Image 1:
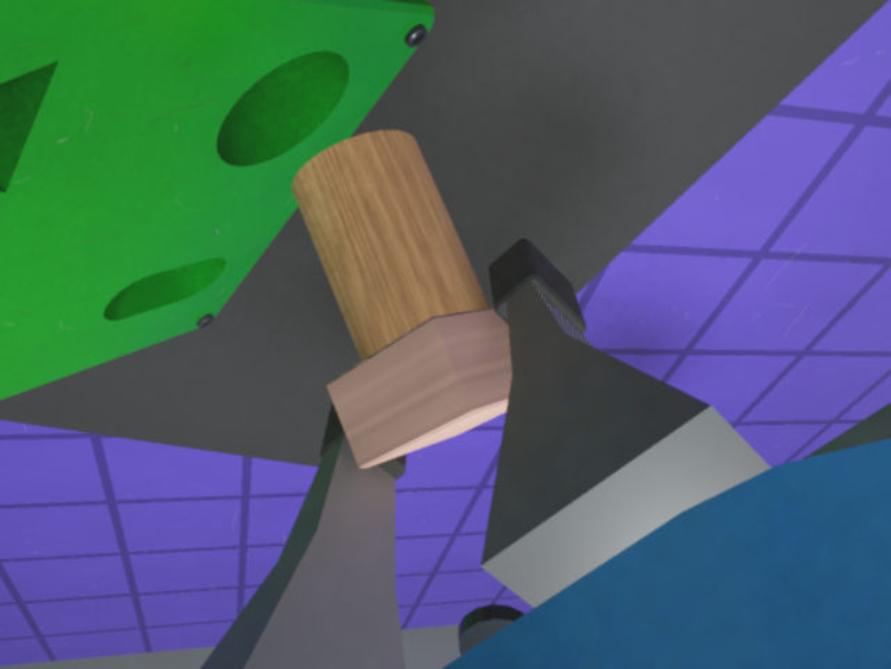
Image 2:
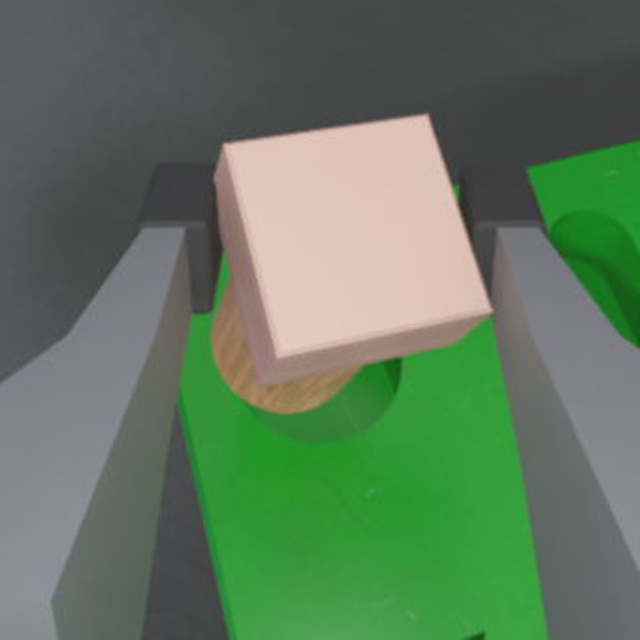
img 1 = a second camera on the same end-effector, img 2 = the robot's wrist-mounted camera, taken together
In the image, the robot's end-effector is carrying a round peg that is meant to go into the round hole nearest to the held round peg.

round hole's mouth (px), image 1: [285, 111]
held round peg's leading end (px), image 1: [355, 168]
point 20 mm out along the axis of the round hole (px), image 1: [353, 198]
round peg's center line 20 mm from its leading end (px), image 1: [400, 275]
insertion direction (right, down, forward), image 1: [-0.61, -0.78, 0.11]
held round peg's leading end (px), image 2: [284, 339]
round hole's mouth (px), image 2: [318, 362]
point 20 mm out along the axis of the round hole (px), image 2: [317, 309]
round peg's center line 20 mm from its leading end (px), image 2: [311, 298]
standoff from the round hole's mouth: 18 mm
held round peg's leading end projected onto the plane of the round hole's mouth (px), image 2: [288, 384]
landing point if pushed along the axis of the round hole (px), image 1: [291, 88]
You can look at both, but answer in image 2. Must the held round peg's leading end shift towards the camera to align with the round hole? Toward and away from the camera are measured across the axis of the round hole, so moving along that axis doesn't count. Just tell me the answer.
no
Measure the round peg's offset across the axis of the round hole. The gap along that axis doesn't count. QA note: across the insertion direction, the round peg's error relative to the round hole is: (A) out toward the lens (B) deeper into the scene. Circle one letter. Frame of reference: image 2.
A
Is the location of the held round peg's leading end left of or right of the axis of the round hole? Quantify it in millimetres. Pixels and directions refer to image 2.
5 mm left
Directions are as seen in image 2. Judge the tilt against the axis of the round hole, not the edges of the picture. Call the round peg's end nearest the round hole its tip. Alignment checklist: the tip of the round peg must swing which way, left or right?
right
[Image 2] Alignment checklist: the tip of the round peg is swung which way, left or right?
left
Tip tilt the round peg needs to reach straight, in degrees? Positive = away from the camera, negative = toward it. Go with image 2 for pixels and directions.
-9°
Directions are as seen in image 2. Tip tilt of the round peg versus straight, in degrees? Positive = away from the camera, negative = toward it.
+9°
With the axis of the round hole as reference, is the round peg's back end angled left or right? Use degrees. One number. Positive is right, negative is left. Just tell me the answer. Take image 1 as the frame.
-14
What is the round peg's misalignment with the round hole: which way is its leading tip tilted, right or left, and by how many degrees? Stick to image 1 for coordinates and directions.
Right, 14 degrees
